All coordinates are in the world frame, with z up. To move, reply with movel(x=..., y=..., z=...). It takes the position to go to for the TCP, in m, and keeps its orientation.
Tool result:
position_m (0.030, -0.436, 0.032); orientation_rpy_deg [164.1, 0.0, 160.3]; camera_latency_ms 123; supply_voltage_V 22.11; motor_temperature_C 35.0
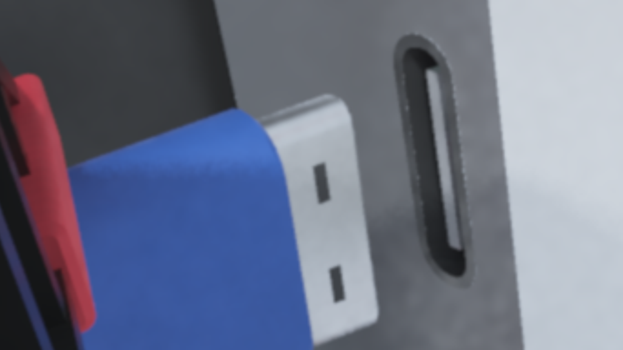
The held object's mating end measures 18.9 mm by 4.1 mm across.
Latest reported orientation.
[164.1, 0.0, 160.3]

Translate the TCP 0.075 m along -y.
movel(x=0.030, y=-0.511, z=0.032)
